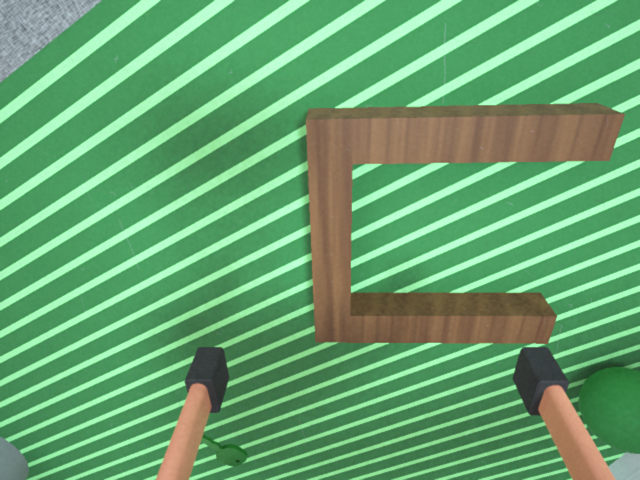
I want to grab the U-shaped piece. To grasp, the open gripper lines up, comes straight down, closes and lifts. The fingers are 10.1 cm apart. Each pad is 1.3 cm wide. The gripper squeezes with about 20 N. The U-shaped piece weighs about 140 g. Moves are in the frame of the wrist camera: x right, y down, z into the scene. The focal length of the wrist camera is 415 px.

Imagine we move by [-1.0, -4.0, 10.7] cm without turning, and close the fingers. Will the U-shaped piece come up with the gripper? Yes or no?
Yes

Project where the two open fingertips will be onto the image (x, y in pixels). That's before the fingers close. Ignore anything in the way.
[248, 246] and [414, 244]

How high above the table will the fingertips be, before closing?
1.6 cm

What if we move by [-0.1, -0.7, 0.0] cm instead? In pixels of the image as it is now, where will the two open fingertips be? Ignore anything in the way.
[223, 343] and [511, 343]

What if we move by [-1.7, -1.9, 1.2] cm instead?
[189, 304] and [455, 303]
